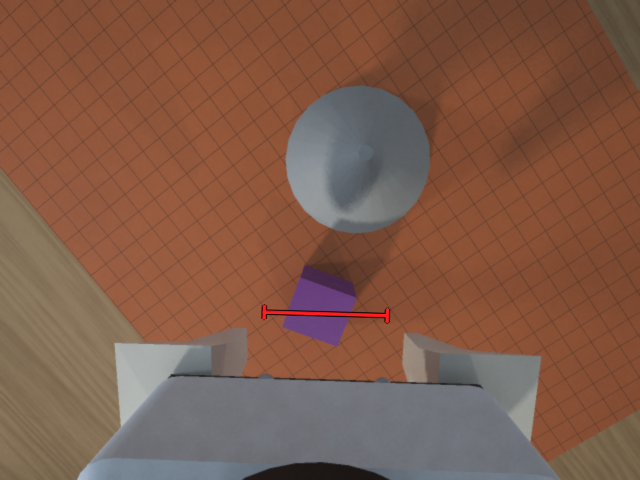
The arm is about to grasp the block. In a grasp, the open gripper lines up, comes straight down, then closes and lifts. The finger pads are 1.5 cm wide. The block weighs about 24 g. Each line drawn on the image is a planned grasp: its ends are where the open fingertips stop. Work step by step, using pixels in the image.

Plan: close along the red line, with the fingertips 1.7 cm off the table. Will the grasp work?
Open fingertips: [264, 312] and [387, 315]
Way in: clear.
The fingers overlap it by 1.2 cm from their tips.
Width at the pads: 3.6 cm
Once gripped, the pads press on it about 5° from head-on.
Weight: about 24 g
Center of mass: [319, 303], 0.6 cm horizontally from the middle of where it's gripped
The pads can hold that.
Answer: Yes.
